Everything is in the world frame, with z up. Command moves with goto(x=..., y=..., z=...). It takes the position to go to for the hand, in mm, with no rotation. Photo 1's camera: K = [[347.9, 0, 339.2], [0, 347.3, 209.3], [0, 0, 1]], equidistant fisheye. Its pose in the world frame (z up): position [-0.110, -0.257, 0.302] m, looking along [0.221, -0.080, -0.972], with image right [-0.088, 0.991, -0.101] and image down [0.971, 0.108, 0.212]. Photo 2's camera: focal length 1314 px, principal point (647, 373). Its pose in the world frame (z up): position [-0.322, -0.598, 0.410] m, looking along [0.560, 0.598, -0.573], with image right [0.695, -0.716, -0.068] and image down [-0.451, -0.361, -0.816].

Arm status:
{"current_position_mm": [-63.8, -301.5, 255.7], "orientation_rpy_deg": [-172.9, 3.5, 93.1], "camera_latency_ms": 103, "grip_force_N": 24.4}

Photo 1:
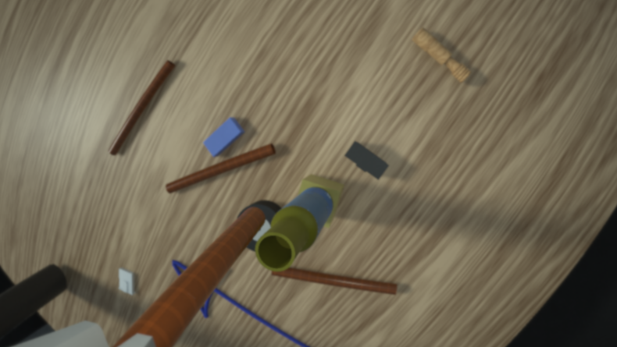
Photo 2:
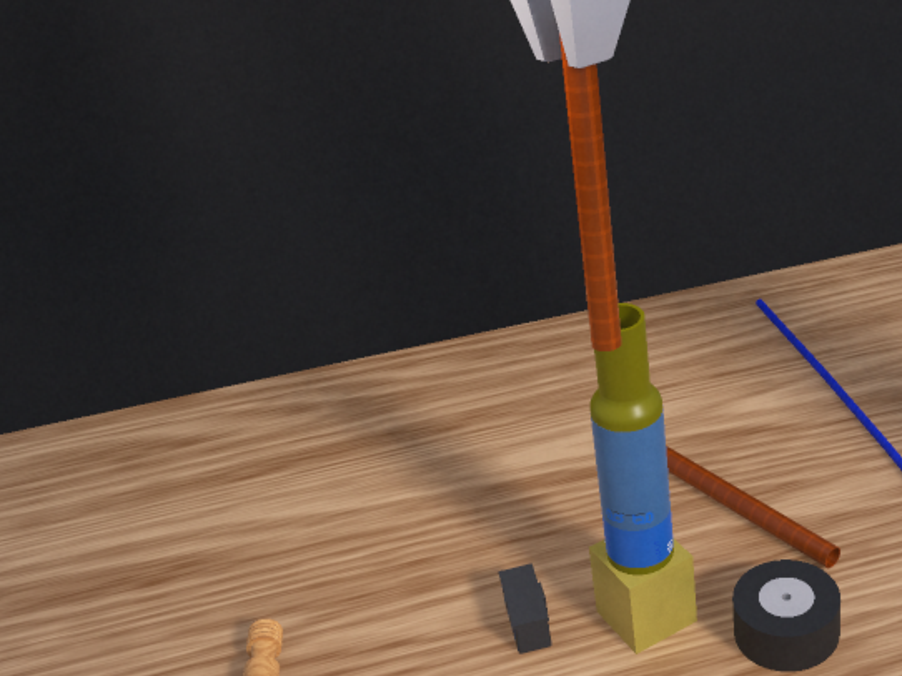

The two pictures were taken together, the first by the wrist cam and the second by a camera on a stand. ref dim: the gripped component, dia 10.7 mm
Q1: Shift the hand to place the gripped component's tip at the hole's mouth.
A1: goto(x=-48.1, y=-291.2, z=254.9)
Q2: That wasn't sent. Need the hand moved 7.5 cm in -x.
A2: goto(x=-138.8, y=-301.5, z=255.7)
